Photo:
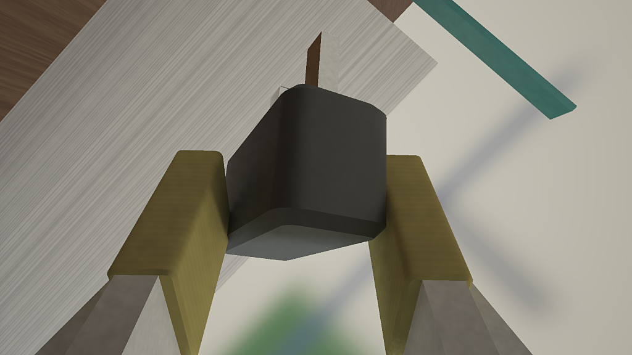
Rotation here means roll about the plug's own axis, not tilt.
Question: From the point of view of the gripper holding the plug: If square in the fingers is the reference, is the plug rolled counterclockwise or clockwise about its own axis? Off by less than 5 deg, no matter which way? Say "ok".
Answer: clockwise
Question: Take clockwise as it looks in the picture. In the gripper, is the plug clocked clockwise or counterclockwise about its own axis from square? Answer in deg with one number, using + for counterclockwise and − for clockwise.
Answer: -25
